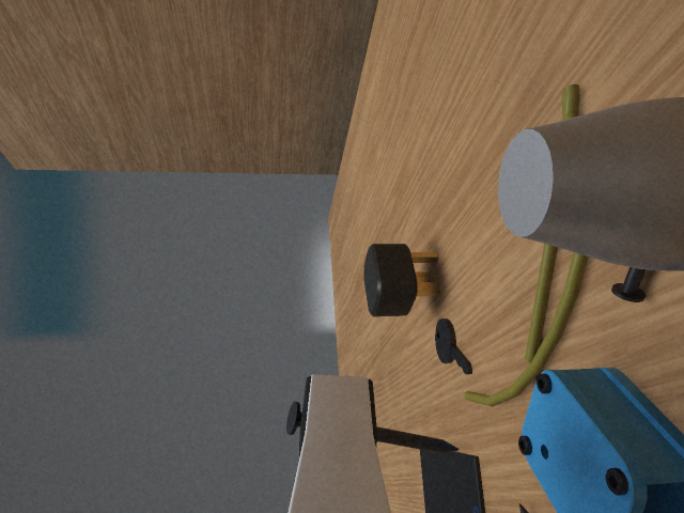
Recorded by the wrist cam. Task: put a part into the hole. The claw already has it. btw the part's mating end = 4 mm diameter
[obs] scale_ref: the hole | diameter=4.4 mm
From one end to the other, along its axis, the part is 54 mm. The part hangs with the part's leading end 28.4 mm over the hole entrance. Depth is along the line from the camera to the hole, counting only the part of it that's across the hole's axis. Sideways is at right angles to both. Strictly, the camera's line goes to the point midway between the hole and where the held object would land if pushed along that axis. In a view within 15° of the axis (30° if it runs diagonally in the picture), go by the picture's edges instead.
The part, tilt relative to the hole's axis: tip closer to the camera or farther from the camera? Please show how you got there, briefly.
If it were straight, the part would be seen about 70° from end-on
It's seen about 57° from end-on
Its tail end leans 70 - 57 = 13° closer to the camera, so its tip points farther from the camera
=> Farther

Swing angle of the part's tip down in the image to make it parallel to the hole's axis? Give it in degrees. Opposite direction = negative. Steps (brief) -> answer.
Tip at (458, 449)
50 mm back along its center line: (305, 420)
If it were straight, that would be at (295, 460)
The difference has a component of 38.1 px up in the image
At about 3.73 px/mm, that's 38.1 / 3.73 = 10.2 mm
Its tail end leans asin(10.2 / 50) = 12° that way, so its tip points down in the image
=> -12
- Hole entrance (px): (544, 451)
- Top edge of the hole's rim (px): (543, 444)
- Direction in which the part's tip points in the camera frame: [0.92, 0.27, 0.28]
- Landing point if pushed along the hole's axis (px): (544, 443)
